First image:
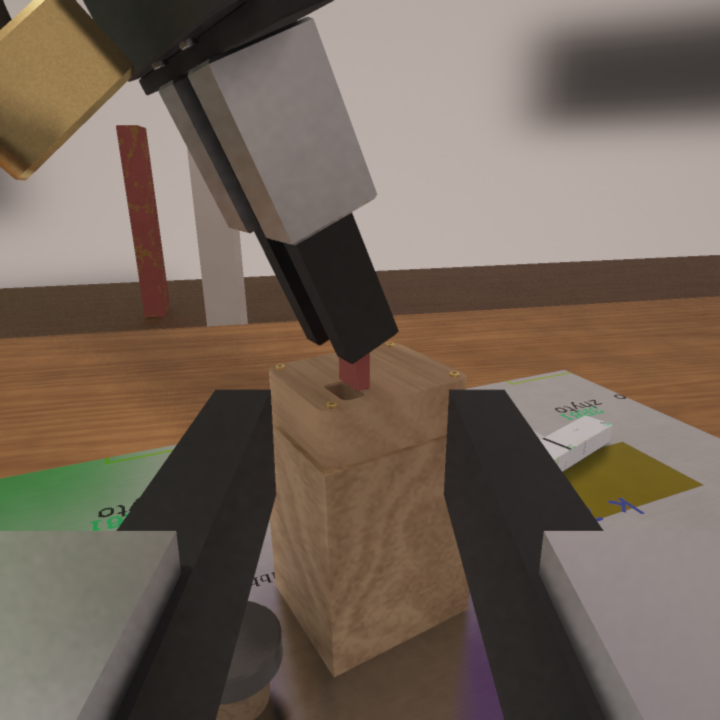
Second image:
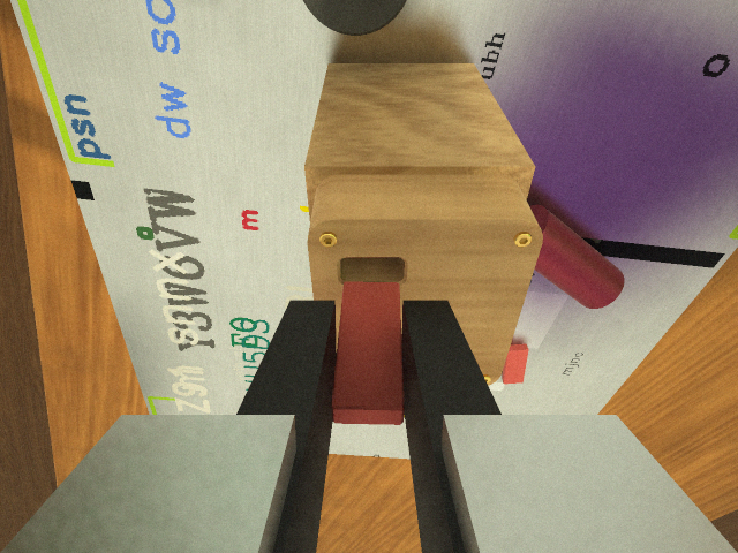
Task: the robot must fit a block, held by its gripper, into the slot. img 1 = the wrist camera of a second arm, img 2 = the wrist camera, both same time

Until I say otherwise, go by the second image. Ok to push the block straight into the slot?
No. Shift the block 5 mm toward the camera. Then push it straight in.
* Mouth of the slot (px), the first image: [343, 390]
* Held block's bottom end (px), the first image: [354, 383]
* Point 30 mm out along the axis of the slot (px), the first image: [341, 317]
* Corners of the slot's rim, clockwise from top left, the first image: [324, 385], [342, 381], [364, 395], [344, 400]
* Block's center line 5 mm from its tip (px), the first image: [354, 372]
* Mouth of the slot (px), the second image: [372, 271]
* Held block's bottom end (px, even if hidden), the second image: [371, 289]
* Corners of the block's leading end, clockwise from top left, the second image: [345, 281], [397, 282], [396, 297], [346, 296]
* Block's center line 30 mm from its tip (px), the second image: [368, 380]
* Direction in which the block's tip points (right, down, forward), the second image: [0.02, -0.65, 0.76]
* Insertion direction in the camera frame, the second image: [0.00, -0.65, 0.76]
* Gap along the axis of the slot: 2 mm
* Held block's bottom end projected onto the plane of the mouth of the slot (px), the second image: [371, 285]
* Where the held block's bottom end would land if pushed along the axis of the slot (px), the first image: [354, 388]
